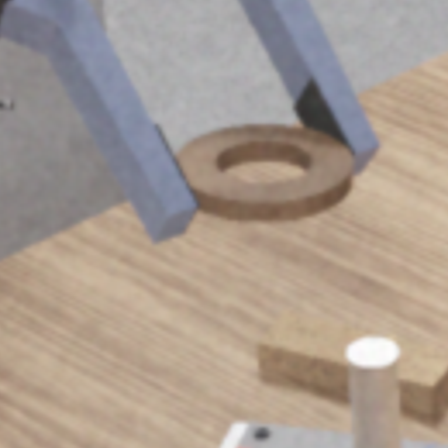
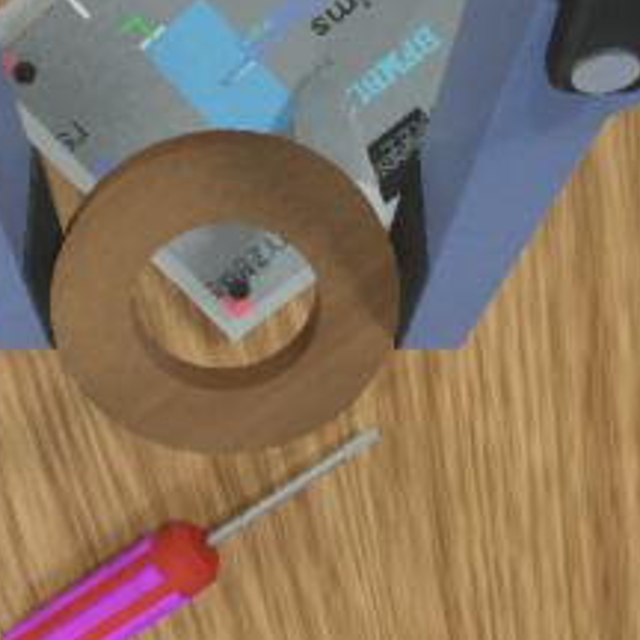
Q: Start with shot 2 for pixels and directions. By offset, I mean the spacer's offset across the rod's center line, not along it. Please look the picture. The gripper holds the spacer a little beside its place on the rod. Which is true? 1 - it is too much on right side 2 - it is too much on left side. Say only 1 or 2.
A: 2

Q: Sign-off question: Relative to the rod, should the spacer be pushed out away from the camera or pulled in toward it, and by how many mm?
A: Out away from the camera, 13.9 mm

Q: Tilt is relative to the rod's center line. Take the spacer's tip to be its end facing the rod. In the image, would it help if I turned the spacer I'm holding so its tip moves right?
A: Yes

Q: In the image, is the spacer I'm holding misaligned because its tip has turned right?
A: No
